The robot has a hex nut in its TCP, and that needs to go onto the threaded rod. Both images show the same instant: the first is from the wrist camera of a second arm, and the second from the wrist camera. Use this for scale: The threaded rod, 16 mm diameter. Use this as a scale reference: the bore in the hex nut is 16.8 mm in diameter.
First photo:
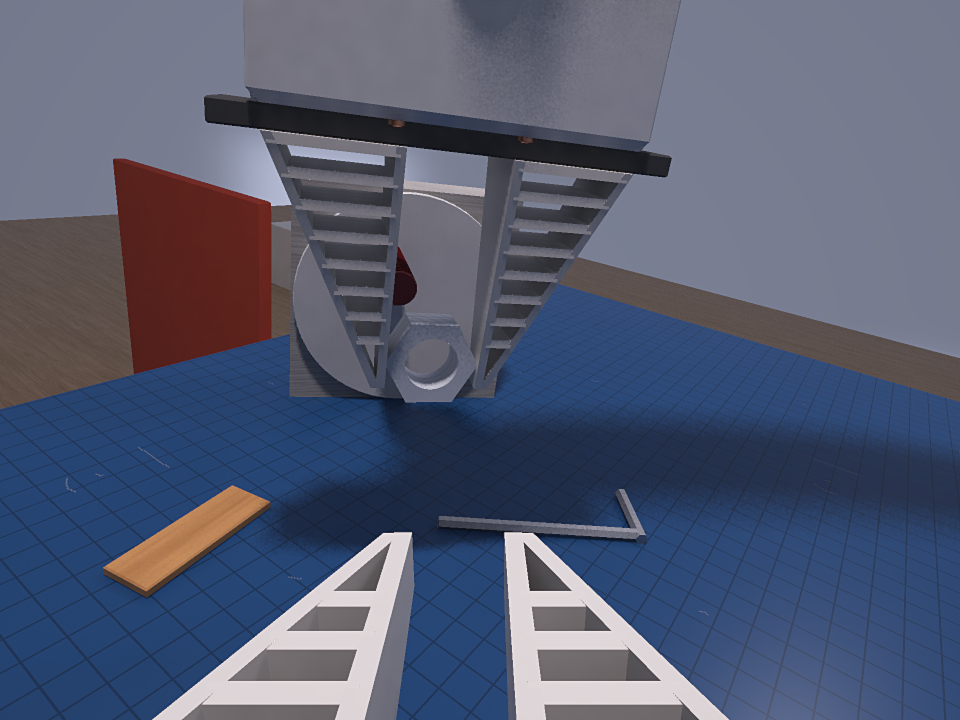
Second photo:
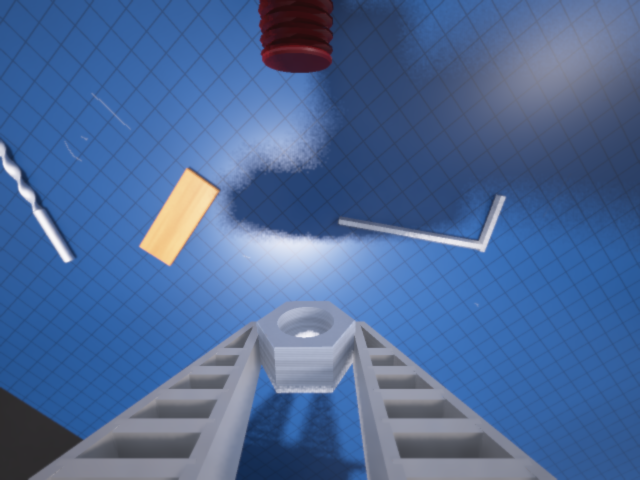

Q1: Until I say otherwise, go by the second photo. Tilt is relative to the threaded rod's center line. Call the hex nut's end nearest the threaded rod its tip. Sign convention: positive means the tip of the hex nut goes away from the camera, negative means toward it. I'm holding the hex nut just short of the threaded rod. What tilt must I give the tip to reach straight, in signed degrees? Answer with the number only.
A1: -4

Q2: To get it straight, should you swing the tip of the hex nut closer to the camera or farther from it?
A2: closer

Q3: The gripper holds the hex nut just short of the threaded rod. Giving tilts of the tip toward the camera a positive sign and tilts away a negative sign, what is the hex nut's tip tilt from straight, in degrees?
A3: -4°

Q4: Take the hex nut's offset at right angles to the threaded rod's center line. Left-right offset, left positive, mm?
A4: -1 mm

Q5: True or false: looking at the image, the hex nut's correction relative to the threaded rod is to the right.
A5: False
